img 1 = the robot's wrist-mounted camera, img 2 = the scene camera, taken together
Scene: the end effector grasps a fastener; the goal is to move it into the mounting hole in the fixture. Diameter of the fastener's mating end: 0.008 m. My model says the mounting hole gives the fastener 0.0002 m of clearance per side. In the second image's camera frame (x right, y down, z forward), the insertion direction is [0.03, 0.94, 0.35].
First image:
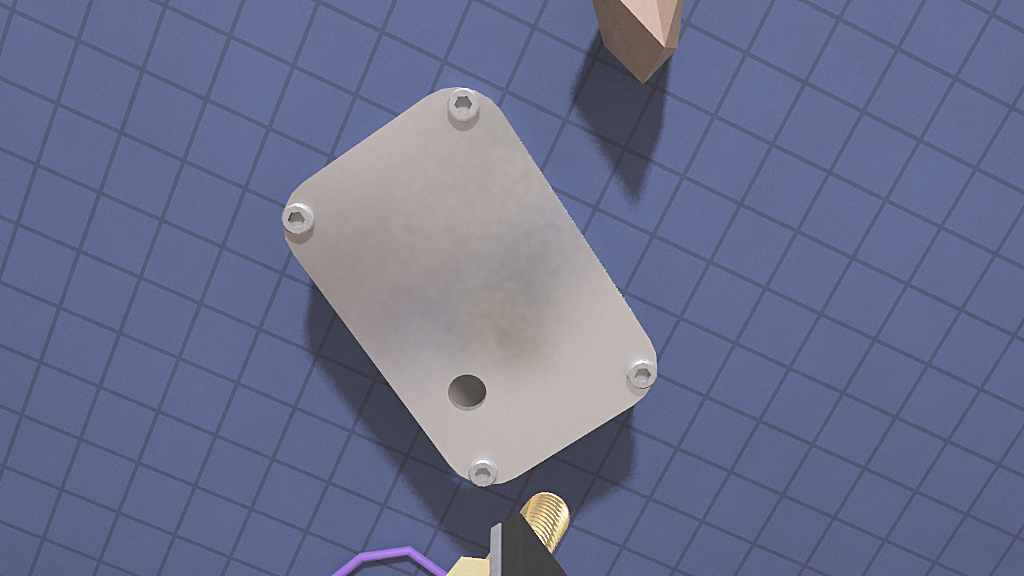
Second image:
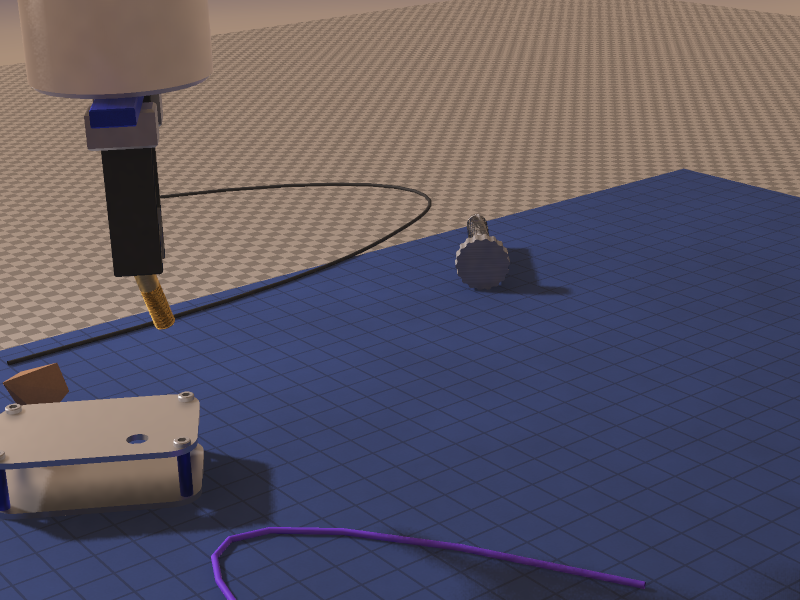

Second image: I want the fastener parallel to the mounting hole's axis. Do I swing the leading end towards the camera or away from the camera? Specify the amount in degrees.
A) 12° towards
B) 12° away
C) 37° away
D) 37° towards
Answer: A
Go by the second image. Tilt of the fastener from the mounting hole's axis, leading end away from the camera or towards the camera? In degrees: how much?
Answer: Away, 12°
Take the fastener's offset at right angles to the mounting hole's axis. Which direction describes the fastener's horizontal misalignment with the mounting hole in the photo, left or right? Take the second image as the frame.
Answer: Right
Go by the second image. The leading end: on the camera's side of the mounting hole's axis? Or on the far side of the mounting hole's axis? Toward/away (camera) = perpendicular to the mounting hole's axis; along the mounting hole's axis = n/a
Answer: Far side
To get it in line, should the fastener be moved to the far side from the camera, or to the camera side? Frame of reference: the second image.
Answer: To the camera side, 8.2 mm.
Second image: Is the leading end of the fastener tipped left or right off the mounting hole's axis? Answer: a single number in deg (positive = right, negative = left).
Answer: 15
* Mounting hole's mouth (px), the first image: (467, 392)
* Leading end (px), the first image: (548, 513)
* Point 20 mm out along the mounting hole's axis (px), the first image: (462, 428)
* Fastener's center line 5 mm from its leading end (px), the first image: (539, 525)
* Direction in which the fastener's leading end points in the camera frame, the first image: [0.31, -0.15, 0.94]
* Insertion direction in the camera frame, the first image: [0.00, -0.23, 0.97]
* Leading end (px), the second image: (165, 323)
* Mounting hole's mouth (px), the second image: (137, 439)
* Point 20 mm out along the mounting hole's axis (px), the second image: (132, 390)
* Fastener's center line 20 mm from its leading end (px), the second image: (147, 281)
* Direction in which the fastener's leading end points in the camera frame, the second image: [0.24, 0.79, 0.56]
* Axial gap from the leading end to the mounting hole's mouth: 42.4 mm
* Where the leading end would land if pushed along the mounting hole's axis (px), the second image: (174, 425)
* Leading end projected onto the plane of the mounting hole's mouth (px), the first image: (538, 418)
